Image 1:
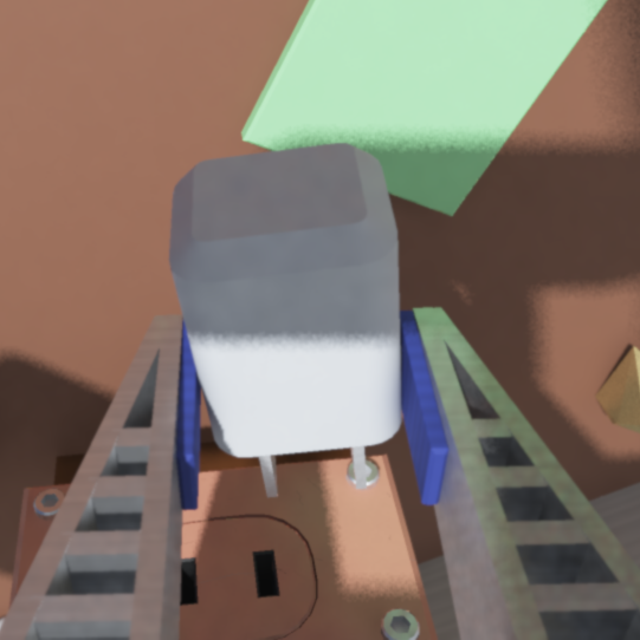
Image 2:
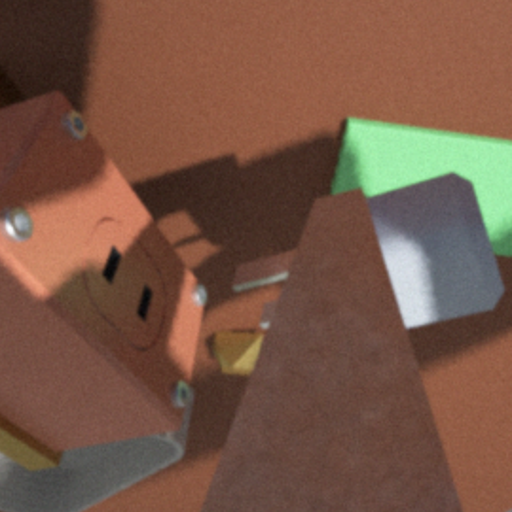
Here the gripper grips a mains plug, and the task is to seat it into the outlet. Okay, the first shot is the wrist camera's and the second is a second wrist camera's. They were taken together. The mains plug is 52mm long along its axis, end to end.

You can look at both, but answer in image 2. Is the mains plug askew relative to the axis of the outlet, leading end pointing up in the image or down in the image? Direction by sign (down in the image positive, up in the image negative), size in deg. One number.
2

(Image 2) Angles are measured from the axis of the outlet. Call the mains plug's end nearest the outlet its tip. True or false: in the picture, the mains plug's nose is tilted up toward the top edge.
False

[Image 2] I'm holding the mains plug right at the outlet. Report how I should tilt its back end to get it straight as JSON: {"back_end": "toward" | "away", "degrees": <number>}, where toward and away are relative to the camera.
{"back_end": "away", "degrees": 6}

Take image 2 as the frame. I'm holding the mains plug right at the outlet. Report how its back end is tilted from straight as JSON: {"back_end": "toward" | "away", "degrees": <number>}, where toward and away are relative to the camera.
{"back_end": "toward", "degrees": 6}

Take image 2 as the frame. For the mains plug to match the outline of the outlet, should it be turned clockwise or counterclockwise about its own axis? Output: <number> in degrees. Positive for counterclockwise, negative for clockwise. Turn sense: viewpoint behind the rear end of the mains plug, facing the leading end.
4

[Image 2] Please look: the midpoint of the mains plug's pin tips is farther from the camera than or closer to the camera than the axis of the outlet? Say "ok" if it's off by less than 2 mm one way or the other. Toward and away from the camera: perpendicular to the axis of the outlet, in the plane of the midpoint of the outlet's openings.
Farther

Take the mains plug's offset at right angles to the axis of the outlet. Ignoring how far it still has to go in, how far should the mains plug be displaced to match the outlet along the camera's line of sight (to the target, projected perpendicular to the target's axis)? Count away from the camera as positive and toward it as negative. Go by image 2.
-11.6 mm

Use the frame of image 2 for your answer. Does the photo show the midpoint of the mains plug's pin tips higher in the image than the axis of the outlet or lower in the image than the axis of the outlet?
Lower
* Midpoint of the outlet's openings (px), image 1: [225, 577]
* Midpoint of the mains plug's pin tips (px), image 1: [315, 475]
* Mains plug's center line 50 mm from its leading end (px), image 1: [277, 204]
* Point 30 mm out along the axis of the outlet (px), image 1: [214, 454]
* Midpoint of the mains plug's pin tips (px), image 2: [249, 297]
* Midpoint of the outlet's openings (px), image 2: [129, 284]
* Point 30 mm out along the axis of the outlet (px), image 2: [264, 251]
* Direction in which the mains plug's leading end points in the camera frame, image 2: [-0.92, 0.27, 0.29]
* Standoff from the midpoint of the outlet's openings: 20.6 mm
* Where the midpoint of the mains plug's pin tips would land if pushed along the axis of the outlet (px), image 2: [165, 316]
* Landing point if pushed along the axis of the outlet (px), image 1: [313, 557]
